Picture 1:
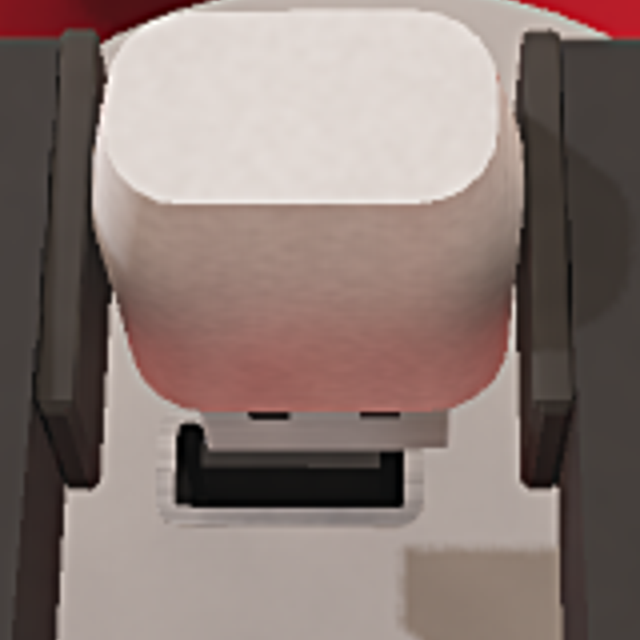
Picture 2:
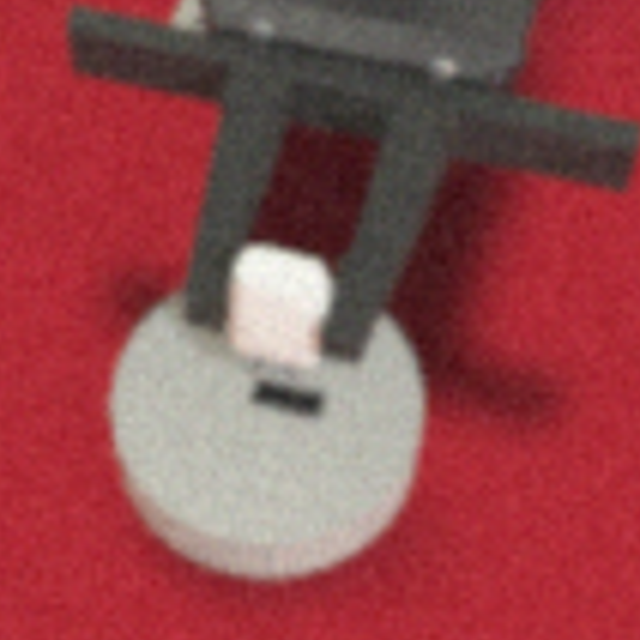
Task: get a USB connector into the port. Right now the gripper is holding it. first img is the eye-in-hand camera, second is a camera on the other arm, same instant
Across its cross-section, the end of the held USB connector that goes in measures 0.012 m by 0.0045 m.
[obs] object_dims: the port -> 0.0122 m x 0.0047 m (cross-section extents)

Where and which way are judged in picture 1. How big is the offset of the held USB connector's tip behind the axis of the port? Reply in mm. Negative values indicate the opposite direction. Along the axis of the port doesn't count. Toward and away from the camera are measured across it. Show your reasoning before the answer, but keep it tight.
Picture 1: tip at (328, 407), port at (290, 465)
Picture 2: tip at (276, 372), port at (288, 398)
Let g be the gap along the axis, d the offset away from picture 1's camera, and s the offset to the right in picture 1
s ≈ 2.2 mm
In picture 1 it looks 2.6 mm out along the axis: 0.34 g + 0.94 d - 0.02 s = 2.6
In picture 2 it looks 4.6 mm out along the axis: 0.47 g - 0.87 d + 0.14 s = 4.6
Solving: g = 8.6 mm, d = -0.3 mm
Answer: -0.3
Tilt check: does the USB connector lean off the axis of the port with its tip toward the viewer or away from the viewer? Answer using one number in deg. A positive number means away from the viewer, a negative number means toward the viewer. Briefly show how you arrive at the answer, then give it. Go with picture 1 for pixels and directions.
If it were straight, the USB connector would be seen about 21° from end-on
It's seen about 20° from end-on
Its tail end leans 21 - 20 = 1° toward the viewer, so its tip points away from the viewer
Answer: 1
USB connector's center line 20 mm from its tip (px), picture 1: (314, 246)
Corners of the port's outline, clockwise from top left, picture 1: (177, 423), (405, 425), (404, 509), (173, 507)
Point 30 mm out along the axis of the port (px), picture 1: (264, 222)
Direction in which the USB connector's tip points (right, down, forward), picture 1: [0.01, 0.44, 0.90]
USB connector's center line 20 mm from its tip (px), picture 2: (278, 314)
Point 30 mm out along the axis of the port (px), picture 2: (289, 315)
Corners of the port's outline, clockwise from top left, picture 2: (260, 379), (322, 395), (316, 417), (253, 400)
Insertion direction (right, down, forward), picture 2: [0.03, 0.57, 0.82]
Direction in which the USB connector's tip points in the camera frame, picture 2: [0.01, 0.58, 0.81]
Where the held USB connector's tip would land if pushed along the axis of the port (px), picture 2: (276, 395)
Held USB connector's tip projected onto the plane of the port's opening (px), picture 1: (332, 466)
